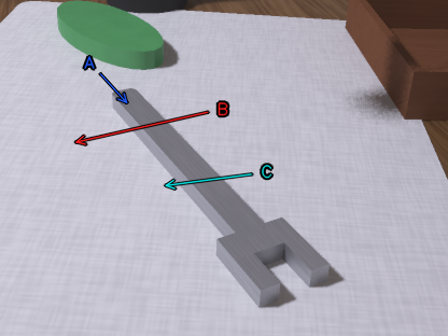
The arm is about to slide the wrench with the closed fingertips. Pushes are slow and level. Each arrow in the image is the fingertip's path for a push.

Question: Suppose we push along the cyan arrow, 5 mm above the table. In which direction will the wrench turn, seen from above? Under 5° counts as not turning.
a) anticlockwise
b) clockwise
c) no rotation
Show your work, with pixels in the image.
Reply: The push goes from [251, 174] to [165, 185].
In the image, it goes mostly left.
The center of mass is at [199, 180].
The push's line passes through the center of mass.
Pushing left, through the center of mass, slides it with almost no turn.
Answer: c
